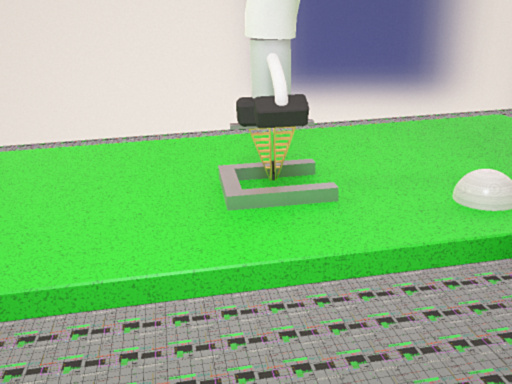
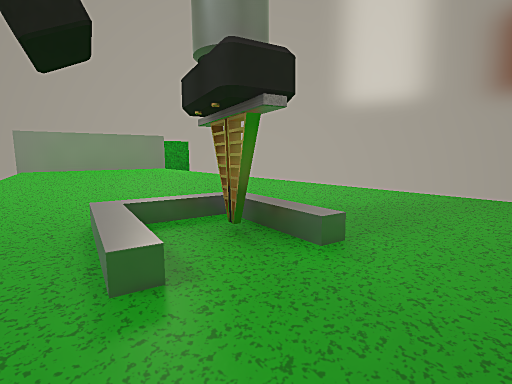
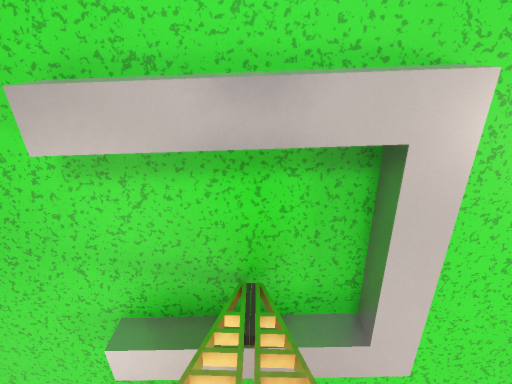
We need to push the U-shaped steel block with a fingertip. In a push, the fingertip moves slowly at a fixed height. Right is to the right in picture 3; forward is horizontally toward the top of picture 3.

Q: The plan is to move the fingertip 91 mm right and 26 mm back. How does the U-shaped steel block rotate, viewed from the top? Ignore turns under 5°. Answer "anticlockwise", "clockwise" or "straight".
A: anticlockwise
